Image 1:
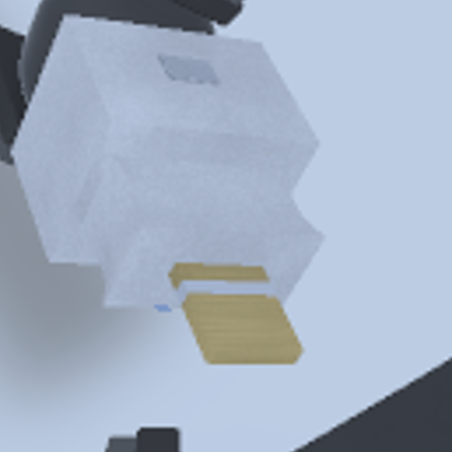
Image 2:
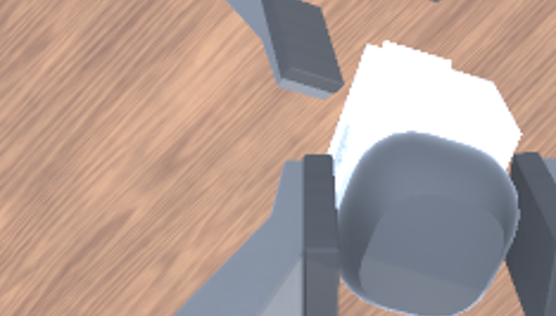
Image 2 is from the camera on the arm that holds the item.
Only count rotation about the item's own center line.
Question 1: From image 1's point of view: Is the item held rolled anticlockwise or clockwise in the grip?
Anticlockwise
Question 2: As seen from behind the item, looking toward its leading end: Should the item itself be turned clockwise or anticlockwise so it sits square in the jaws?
Anticlockwise
